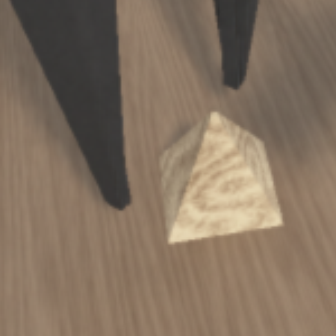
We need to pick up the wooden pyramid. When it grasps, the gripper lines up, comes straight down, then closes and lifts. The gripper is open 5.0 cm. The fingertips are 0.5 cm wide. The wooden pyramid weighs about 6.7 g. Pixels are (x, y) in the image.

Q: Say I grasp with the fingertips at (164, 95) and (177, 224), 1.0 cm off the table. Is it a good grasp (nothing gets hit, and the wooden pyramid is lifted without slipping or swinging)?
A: No.
